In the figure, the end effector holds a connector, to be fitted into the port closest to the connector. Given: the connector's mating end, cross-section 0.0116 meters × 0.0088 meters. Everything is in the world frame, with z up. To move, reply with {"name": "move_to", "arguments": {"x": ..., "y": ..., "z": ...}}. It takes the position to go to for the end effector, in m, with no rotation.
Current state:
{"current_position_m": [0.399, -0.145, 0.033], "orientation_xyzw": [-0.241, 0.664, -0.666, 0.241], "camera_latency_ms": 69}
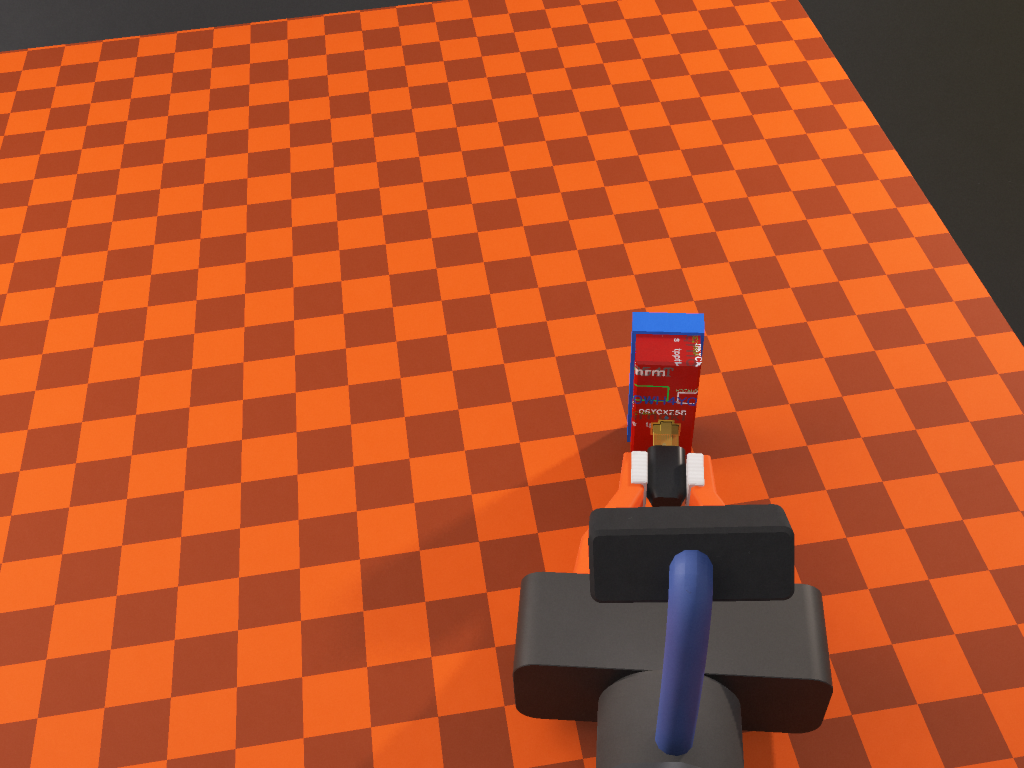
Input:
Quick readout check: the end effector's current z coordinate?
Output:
0.033
